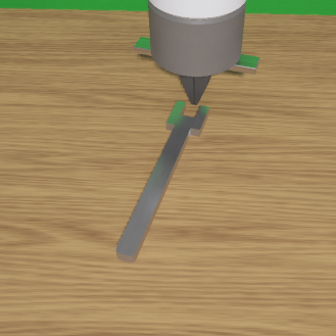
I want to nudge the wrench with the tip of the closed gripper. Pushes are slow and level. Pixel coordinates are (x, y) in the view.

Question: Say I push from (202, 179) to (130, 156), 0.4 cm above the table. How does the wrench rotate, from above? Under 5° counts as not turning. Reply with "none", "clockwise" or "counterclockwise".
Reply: clockwise
